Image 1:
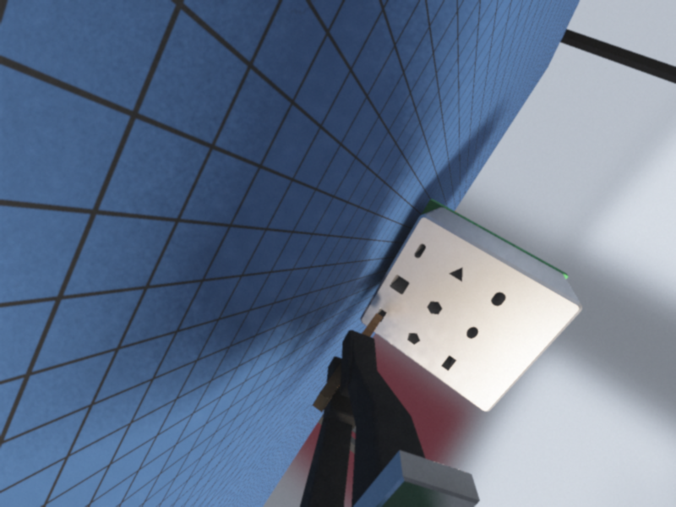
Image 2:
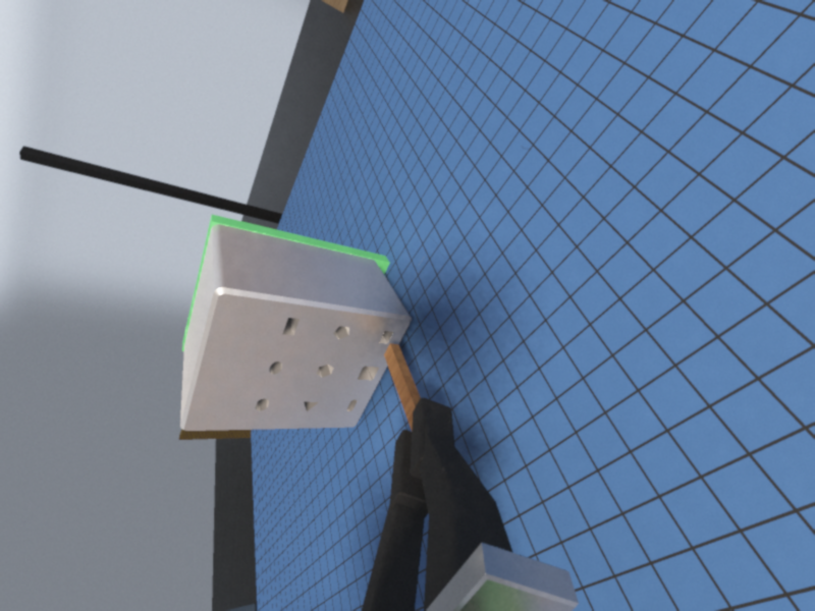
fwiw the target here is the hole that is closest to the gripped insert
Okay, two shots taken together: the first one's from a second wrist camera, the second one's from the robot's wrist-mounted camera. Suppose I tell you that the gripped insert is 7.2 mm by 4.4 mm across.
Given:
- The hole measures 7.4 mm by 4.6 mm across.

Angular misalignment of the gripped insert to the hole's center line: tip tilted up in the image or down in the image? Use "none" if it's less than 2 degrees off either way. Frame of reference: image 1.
none
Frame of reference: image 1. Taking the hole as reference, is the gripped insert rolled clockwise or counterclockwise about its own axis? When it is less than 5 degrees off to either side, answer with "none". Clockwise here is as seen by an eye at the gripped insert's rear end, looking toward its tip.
none
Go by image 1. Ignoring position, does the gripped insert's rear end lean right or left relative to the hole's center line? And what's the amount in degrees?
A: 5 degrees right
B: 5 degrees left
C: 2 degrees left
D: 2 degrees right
A
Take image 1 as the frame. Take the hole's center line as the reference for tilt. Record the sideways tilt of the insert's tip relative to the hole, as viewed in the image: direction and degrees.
Left, 5°
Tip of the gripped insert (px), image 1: (376,319)
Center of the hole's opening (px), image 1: (380,315)
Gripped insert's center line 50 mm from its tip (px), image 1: (347,363)
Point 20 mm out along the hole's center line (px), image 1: (368,328)
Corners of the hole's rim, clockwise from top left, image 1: (380,308), (386,312), (381,322), (374,317)
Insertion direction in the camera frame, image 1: [0.44, -0.19, 0.88]
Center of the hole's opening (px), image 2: (386,337)
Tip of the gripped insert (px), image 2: (391,349)
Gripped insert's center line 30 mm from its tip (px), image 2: (410,399)
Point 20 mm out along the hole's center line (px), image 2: (401,366)
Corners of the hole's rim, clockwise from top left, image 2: (385,331), (393,332), (387,343), (379,343)
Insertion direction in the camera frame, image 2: [-0.37, -0.58, 0.73]
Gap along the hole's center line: 8 mm
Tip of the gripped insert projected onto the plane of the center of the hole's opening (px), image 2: (385,338)
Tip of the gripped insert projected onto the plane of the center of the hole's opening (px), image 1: (381,314)
